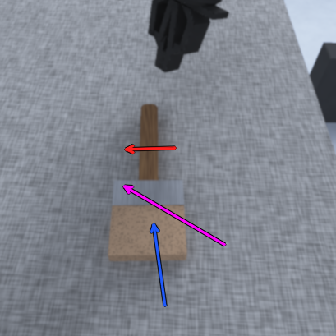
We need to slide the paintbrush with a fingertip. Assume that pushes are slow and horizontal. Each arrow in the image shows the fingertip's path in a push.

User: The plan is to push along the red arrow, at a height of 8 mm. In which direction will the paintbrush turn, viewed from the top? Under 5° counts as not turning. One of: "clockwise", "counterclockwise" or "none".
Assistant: counterclockwise

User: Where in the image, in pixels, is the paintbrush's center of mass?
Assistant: (148, 190)

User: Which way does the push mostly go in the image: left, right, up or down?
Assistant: left

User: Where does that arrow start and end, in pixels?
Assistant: From (174, 147) to (126, 149)
